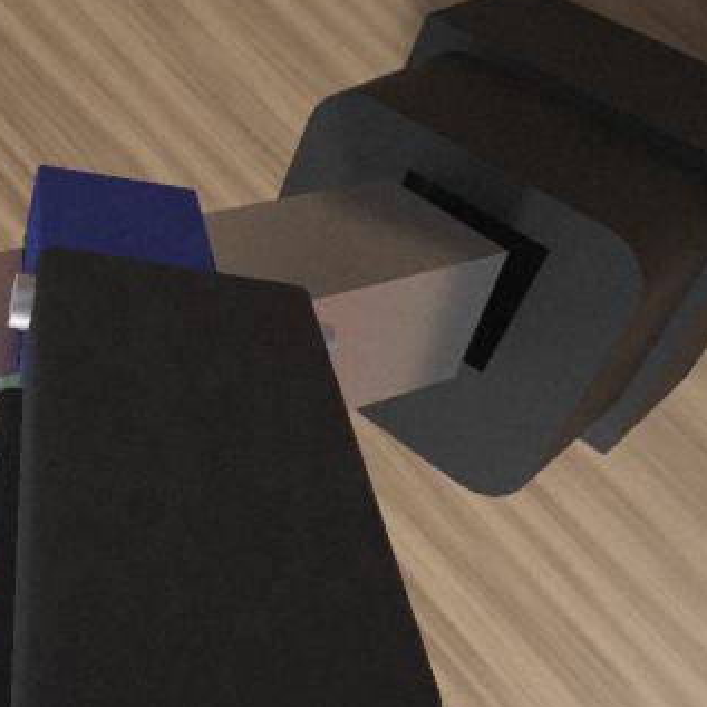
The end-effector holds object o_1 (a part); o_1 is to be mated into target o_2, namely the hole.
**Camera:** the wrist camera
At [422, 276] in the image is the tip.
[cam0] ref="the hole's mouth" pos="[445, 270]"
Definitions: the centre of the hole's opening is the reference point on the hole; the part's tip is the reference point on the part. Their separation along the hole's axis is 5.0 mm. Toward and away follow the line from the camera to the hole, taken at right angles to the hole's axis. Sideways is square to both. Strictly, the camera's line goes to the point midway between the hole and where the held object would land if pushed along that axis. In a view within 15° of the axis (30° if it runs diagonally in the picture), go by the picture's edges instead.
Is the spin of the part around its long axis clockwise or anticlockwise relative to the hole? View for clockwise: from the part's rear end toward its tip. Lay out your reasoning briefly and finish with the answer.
Across its tip, its midline runs from [398, 335] to [447, 213]
Matched to the hole, that would run from [394, 332] to [451, 216]
So it's rolled about 5° anticlockwise
Final answer: Anticlockwise

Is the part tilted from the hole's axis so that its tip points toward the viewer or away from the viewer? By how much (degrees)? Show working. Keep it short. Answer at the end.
Tip at [422, 276]
50 mm back along its center line: [160, 341]
If it were straight, that would be at [219, 397]
The difference has a component of 26.9 px away from the viewer
At about 5.82 px/mm, that's 26.9 / 5.82 = 4.6 mm
Its rear end leans asin(4.6 / 50) = 5° that way, so its tip points toward the viewer
Final answer: Toward, 5 degrees

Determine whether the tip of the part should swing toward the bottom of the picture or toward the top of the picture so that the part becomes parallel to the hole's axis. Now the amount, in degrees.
Up, 11 degrees

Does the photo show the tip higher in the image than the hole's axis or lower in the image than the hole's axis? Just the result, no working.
Higher
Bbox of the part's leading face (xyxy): [347, 178, 508, 377]
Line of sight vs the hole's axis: 33 degrees
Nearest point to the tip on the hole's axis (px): [428, 280]
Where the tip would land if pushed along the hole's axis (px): [438, 266]
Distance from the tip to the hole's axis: 1.1 mm
